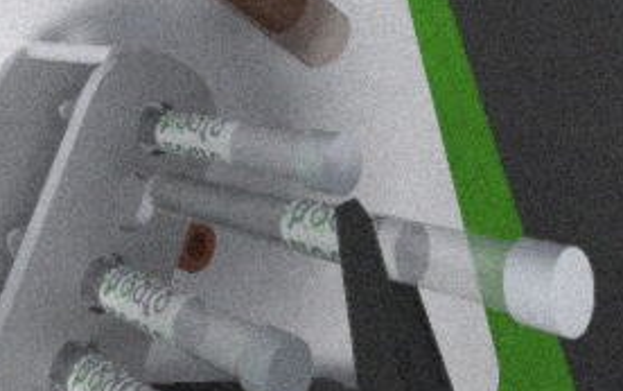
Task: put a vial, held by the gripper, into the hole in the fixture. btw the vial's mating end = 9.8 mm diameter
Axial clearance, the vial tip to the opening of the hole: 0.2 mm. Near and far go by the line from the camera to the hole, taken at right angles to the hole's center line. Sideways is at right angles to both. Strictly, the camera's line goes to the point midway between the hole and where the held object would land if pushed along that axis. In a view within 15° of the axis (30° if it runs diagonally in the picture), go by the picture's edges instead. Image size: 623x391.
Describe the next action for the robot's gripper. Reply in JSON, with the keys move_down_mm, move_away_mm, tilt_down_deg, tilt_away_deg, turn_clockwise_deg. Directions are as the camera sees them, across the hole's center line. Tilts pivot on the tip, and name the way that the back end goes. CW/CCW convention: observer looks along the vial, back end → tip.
{"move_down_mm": 4.5, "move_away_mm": -2.2, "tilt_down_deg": 1, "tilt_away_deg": 3, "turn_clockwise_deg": 0}
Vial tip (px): (146, 186)
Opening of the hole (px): (133, 202)
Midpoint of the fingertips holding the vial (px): (373, 236)
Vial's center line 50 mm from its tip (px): (291, 222)
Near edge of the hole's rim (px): (112, 196)
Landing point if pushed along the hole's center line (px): (145, 185)
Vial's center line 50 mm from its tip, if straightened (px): (298, 231)
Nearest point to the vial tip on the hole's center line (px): (133, 202)
